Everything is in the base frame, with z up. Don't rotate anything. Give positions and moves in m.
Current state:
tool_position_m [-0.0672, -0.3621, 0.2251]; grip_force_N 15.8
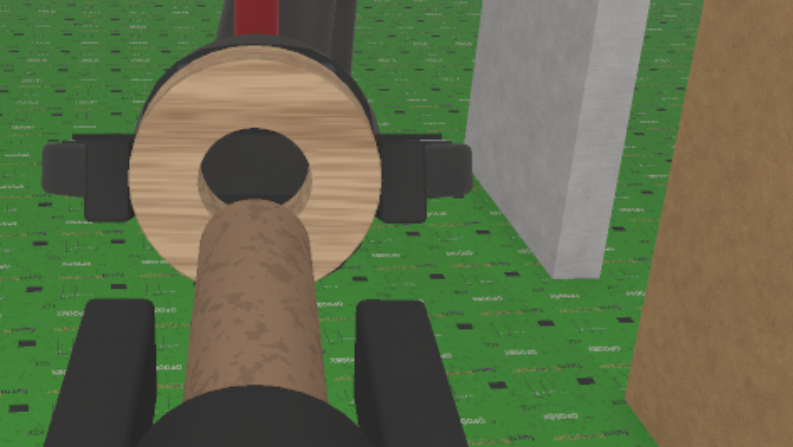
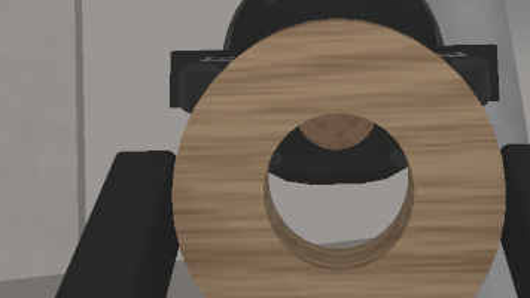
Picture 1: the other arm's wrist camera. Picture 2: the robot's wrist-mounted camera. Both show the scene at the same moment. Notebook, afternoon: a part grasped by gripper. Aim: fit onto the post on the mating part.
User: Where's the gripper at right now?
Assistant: [-0.0672, -0.3621, 0.2251]

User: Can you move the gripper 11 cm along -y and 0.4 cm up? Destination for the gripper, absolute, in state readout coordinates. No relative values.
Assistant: [-0.0672, -0.4721, 0.2291]
